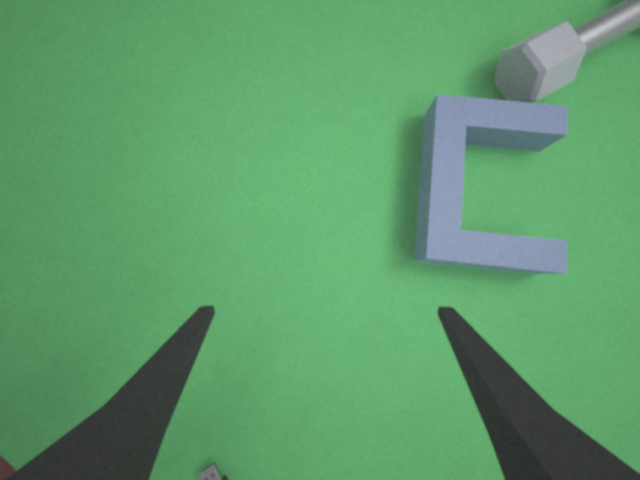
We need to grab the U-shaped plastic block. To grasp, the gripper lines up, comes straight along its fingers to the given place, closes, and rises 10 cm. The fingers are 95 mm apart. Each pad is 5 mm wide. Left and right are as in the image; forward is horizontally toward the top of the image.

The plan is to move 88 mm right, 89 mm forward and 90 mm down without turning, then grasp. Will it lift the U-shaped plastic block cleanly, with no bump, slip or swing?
Yes

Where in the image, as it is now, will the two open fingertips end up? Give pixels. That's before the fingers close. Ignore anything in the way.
[378, 178] and [504, 177]

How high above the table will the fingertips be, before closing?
18 mm

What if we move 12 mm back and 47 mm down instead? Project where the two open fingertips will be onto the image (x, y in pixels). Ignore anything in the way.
[243, 321] and [408, 322]

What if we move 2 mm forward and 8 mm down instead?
[220, 303] and [431, 304]

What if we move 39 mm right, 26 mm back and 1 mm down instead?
[305, 371] and [535, 373]

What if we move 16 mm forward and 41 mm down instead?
[242, 273] and [409, 273]
